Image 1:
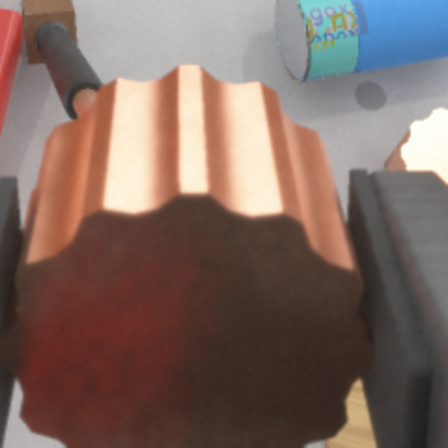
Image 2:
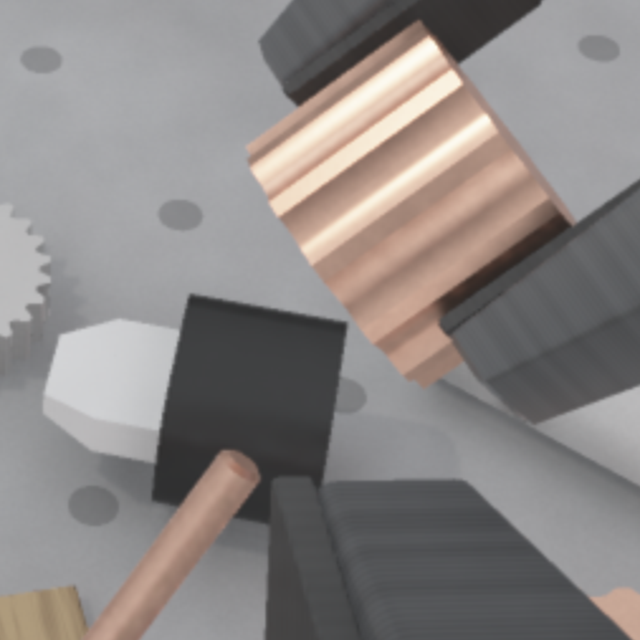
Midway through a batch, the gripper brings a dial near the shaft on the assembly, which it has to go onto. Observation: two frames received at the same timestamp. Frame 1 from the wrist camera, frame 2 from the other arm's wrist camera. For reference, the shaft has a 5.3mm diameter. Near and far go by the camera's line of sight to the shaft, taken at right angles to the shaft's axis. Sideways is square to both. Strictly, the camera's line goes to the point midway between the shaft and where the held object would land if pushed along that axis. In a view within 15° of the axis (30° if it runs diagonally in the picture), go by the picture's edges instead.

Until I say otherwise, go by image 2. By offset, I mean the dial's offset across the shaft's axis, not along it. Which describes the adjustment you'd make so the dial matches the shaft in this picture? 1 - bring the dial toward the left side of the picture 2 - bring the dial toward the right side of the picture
2

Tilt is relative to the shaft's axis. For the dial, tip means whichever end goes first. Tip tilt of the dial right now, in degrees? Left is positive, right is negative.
+18°

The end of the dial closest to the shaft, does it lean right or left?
It leans left.

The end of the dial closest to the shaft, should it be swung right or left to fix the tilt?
It should be swung right.

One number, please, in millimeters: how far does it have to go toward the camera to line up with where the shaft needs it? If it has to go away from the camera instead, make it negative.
-7 mm
